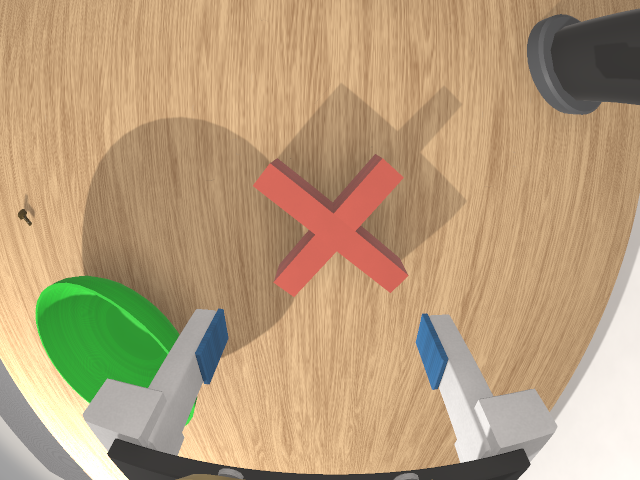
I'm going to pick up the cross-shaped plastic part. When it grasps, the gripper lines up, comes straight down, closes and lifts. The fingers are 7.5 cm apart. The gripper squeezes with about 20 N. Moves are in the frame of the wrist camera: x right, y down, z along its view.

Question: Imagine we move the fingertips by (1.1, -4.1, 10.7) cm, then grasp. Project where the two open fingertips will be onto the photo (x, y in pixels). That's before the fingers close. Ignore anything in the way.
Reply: (284, 227) and (388, 230)

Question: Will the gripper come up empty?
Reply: No
